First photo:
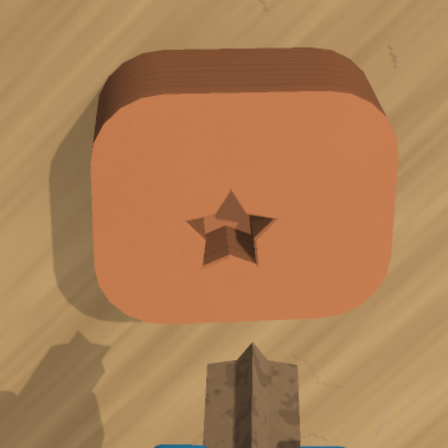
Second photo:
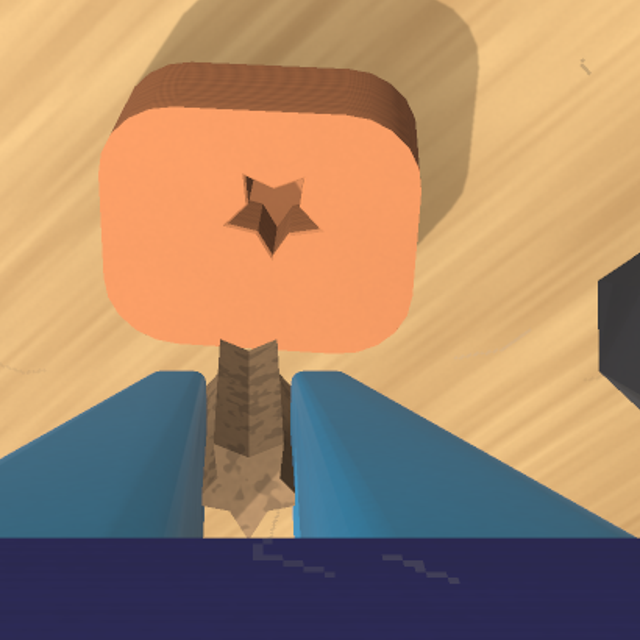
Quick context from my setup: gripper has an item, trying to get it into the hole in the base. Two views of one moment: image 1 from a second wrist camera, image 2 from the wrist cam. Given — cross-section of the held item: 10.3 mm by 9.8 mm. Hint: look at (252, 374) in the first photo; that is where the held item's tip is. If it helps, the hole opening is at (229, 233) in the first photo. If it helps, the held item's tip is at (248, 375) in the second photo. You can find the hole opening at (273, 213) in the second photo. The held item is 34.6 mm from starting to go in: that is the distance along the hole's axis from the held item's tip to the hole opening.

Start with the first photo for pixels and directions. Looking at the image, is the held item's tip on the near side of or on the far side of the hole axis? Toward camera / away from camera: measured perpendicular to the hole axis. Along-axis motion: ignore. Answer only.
Near side
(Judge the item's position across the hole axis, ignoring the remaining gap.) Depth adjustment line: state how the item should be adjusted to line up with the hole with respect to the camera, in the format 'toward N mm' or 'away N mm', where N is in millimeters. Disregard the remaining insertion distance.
away 2.3 mm
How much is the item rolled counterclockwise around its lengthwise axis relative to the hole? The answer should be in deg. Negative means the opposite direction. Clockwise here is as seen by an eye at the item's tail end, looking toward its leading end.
1
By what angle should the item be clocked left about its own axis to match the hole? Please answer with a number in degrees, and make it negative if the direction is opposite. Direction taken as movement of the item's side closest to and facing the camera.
-1
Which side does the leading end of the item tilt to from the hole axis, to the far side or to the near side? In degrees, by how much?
11° to the near side
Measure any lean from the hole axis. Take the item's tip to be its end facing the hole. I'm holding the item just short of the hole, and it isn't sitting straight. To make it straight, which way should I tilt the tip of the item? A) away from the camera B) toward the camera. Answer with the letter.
A
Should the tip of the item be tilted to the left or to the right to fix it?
The tip should be tilted to the left.
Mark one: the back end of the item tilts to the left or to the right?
left
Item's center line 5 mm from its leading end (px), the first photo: (252, 411)
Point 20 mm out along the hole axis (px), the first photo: (241, 315)
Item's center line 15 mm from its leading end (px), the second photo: (248, 436)
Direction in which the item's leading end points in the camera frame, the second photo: [0.00, -0.24, 0.97]
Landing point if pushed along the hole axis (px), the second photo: (272, 228)
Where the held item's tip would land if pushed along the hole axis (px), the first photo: (230, 219)
